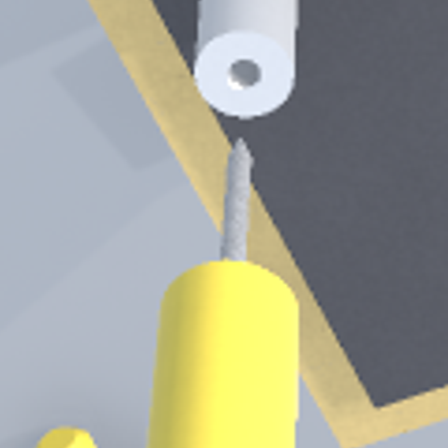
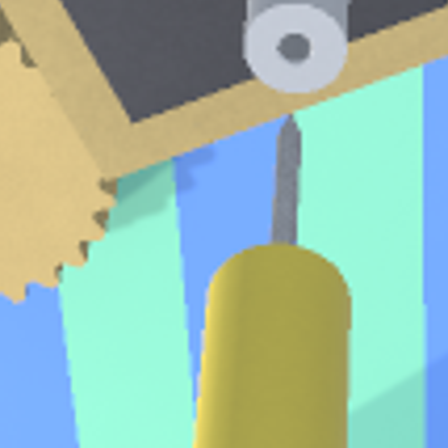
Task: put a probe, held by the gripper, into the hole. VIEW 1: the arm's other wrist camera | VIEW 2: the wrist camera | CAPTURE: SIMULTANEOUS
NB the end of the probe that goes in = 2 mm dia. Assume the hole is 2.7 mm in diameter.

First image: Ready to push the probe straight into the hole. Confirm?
Yes. It's lined up and straight, so slide it straight in.
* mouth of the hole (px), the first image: (244,74)
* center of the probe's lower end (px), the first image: (240,138)
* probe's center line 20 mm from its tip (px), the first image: (231,283)
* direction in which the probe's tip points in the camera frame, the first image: [0.00, -0.71, 0.70]
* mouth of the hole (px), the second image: (295,49)
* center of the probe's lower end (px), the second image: (291,114)
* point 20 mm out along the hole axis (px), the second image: (286,190)
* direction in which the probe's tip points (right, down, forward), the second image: [0.00, -0.72, 0.69]
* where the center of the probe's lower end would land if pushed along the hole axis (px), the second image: (295,48)
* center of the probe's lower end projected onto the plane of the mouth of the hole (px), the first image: (244,75)
